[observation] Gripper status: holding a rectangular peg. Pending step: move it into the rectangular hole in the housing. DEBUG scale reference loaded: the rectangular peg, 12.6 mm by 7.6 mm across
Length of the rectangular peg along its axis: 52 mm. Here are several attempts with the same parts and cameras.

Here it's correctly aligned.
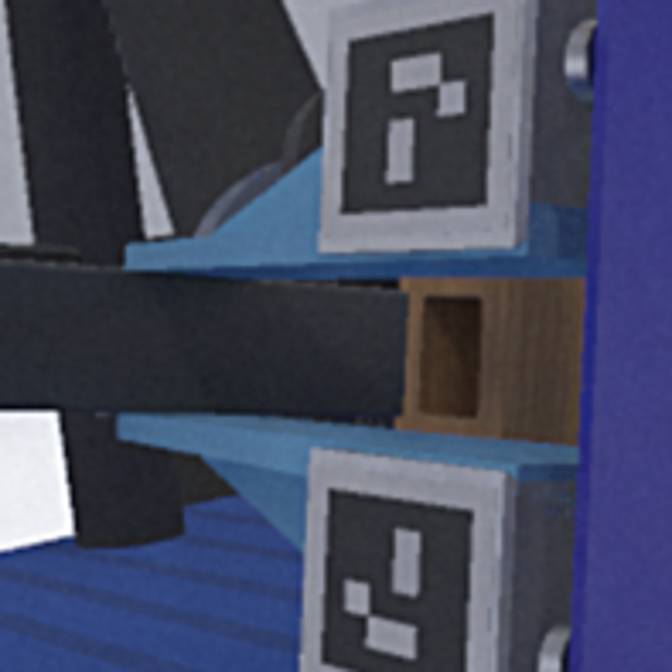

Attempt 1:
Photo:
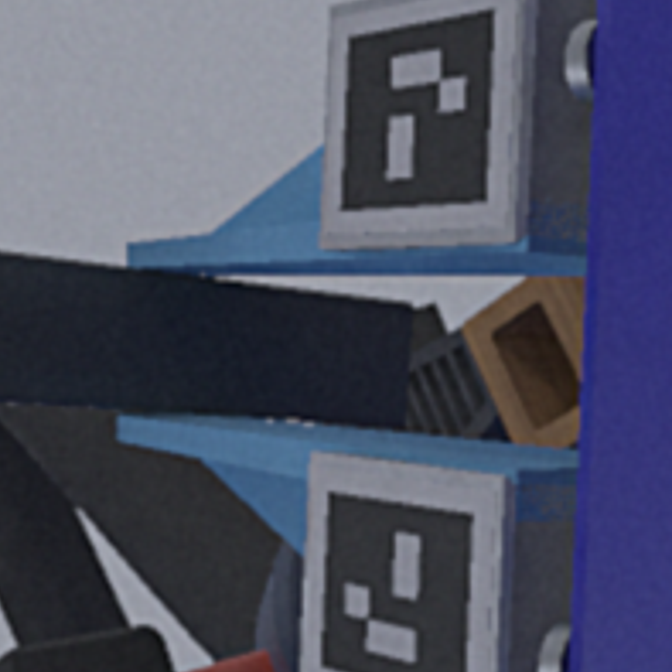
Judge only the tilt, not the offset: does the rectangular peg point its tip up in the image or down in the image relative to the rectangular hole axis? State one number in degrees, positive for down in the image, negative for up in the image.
2.2
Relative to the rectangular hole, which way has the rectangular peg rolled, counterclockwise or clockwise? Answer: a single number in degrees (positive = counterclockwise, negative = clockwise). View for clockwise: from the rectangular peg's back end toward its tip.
-31.8
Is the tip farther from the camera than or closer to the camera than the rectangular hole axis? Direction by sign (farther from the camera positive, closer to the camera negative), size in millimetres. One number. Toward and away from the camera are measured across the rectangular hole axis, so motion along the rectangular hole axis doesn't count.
-2.0
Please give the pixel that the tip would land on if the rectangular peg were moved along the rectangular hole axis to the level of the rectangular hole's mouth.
x=553, y=370

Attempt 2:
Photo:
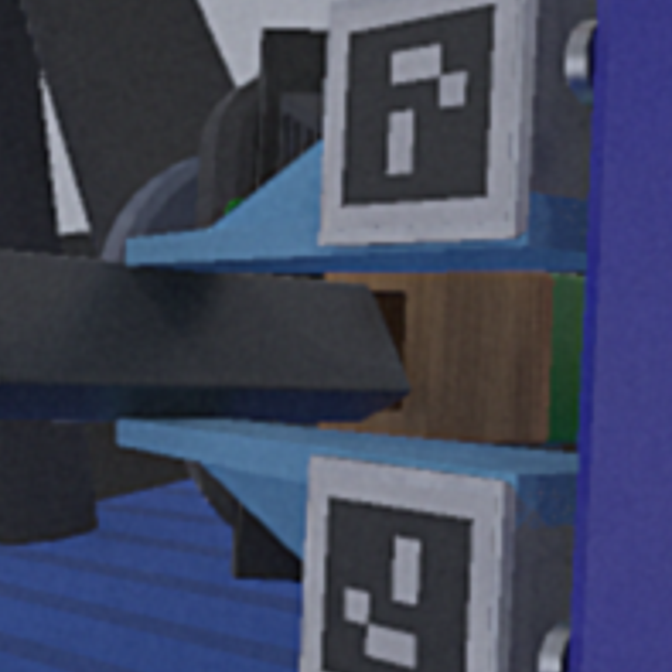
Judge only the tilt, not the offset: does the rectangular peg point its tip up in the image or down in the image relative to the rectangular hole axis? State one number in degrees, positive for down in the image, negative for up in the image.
0.1
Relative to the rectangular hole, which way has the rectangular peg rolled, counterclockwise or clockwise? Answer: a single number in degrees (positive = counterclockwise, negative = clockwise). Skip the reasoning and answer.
29.1
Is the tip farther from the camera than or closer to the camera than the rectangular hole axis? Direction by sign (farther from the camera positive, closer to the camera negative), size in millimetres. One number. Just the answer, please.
-1.7
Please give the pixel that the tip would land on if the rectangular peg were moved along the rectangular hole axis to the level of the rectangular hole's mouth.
x=386, y=354

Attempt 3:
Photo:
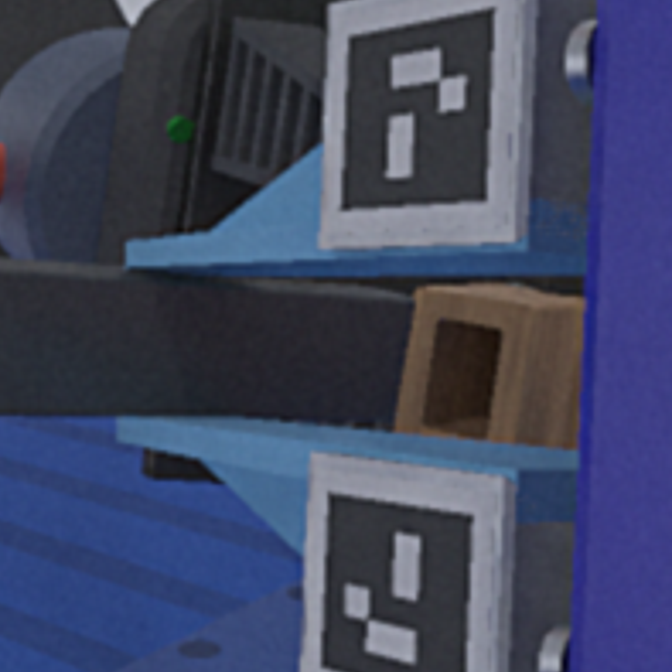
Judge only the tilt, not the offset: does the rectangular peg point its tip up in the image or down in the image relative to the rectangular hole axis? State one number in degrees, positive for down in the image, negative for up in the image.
6.5
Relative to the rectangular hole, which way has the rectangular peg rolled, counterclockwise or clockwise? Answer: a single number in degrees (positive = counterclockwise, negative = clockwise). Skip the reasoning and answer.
-1.5
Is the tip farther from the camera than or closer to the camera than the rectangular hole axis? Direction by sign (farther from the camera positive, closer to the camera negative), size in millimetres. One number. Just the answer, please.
-1.2
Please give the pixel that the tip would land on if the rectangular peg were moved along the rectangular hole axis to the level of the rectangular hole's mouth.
x=467, y=343

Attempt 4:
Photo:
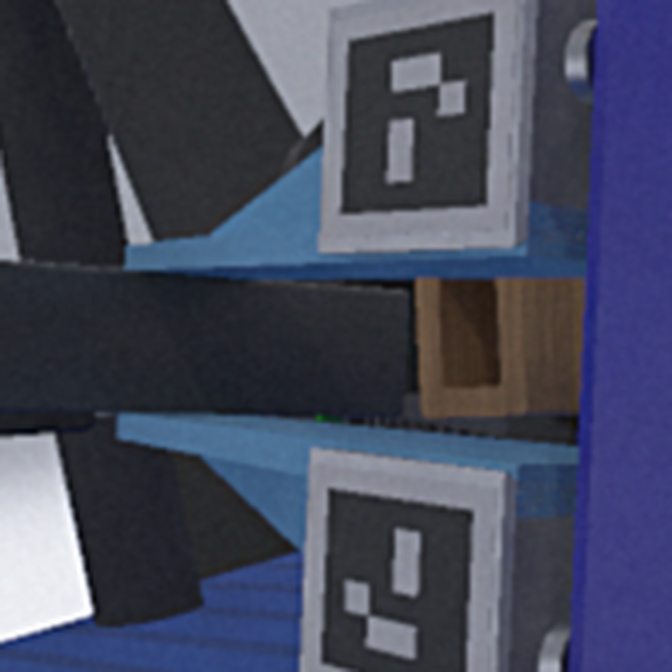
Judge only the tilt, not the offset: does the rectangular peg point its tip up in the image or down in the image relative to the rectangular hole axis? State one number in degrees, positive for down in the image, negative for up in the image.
0.9
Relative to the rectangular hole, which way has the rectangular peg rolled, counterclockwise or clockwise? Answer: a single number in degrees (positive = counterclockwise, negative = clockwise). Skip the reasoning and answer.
-5.5
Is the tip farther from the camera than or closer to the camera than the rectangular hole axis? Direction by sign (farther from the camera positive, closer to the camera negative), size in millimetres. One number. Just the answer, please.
-2.6
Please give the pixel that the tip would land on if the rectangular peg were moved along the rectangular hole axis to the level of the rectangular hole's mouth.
x=488, y=355

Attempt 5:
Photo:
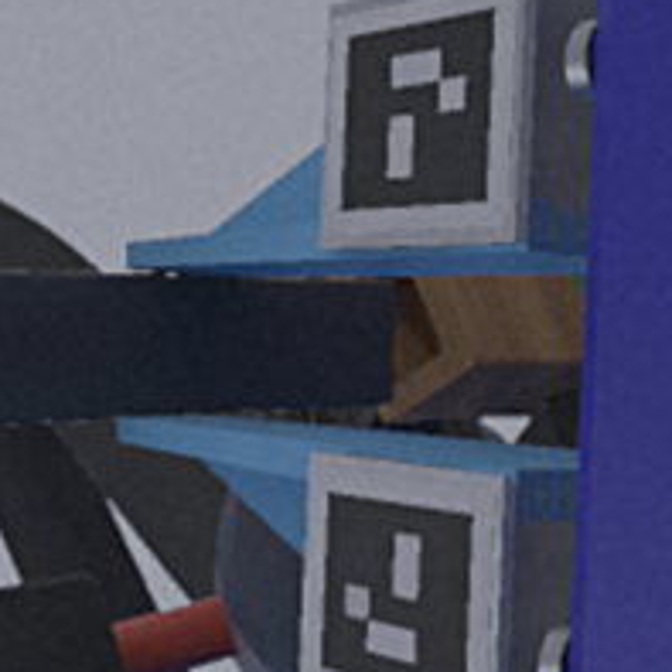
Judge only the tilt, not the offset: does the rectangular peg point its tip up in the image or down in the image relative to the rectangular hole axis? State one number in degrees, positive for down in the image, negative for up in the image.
-0.7
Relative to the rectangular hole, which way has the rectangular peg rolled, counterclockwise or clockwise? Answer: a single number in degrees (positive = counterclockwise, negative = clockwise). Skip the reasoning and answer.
-29.8
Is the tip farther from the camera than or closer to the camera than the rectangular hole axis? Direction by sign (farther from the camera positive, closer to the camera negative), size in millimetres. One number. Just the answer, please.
-0.9
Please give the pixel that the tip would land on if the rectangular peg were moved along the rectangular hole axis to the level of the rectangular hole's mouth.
x=402, y=341

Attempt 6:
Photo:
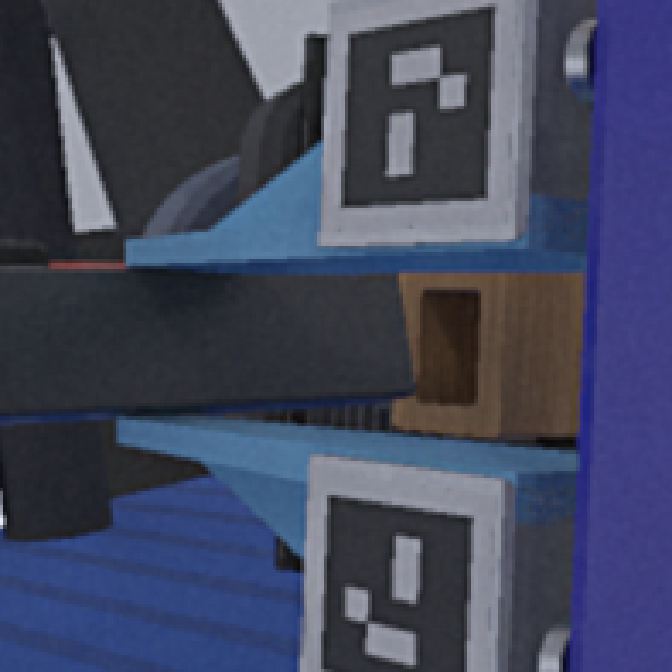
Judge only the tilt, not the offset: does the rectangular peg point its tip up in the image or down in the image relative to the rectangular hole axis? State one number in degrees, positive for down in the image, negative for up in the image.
-3.0
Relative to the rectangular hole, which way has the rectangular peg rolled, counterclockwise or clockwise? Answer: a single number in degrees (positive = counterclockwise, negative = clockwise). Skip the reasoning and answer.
11.8
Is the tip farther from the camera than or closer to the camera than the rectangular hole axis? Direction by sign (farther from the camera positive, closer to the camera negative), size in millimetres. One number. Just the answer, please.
-4.0
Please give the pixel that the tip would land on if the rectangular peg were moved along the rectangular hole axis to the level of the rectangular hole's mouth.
x=480, y=345

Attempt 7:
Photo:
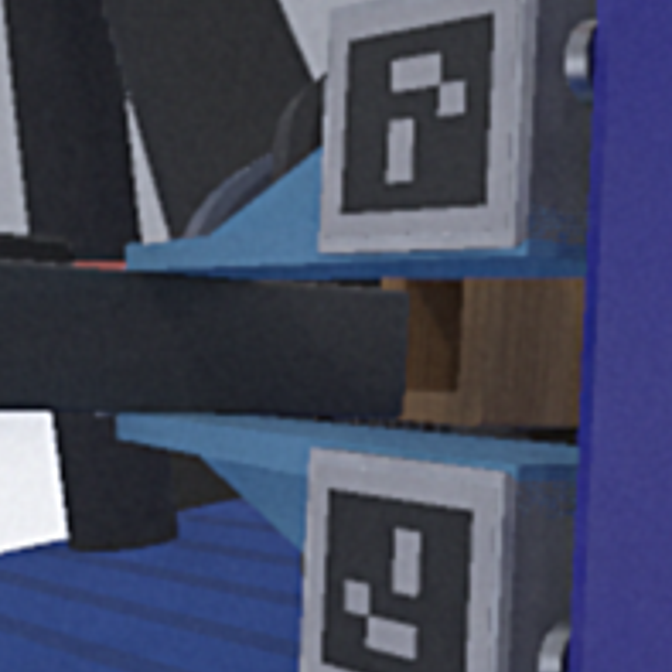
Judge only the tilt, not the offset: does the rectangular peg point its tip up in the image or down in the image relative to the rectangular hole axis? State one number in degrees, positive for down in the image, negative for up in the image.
-0.7
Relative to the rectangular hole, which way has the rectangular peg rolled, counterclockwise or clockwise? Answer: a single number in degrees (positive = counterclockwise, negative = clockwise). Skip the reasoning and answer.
0.0
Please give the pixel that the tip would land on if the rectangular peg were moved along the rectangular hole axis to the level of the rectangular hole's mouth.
x=429, y=356
